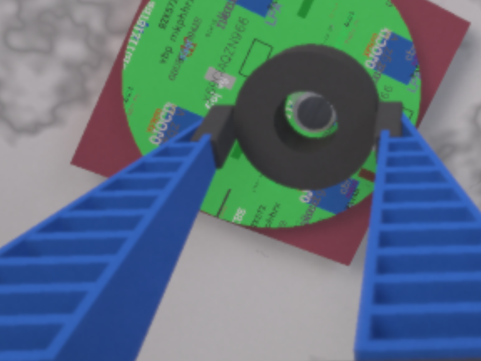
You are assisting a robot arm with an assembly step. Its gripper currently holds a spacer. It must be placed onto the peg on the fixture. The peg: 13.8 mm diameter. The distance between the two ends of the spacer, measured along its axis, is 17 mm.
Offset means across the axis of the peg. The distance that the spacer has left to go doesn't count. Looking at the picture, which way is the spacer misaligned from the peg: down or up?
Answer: Up
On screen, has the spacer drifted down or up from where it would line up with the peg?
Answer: Up
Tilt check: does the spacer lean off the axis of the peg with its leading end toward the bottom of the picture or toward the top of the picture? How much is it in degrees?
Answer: Up, 0.8°
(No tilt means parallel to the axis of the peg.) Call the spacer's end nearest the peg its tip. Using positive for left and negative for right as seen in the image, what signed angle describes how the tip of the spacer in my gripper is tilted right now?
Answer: -11.6°
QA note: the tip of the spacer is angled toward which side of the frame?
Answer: Right
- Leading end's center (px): [315, 109]
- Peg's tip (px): [314, 113]
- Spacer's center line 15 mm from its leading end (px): [306, 121]
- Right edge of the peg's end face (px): [332, 112]
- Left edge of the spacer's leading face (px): [248, 109]
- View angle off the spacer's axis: 16.0°
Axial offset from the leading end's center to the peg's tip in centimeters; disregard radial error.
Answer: Can't tell exactly when looking along the axis: about 0.10 to 2.30 cm. A look from the side would help.
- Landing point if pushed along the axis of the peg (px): [313, 102]
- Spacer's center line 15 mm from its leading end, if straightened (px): [317, 120]
